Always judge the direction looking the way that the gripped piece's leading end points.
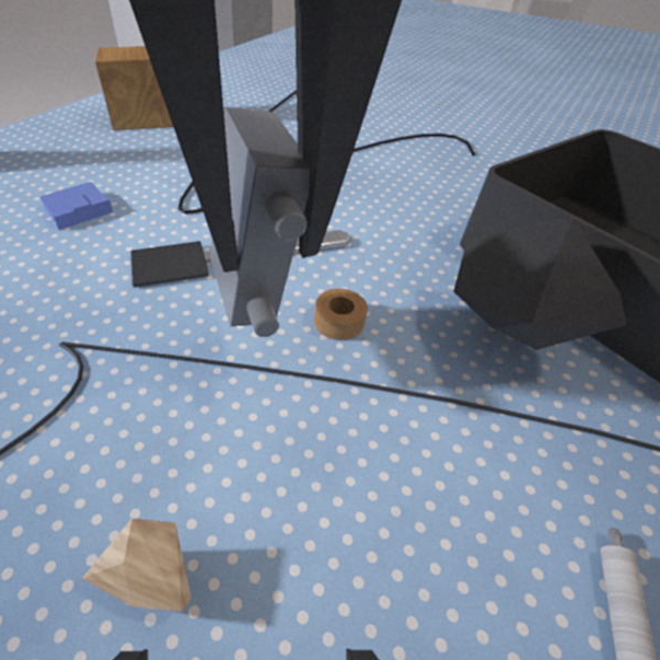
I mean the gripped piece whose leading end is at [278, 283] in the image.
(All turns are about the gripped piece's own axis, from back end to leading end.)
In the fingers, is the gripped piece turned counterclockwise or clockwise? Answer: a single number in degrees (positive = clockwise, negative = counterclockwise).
-12
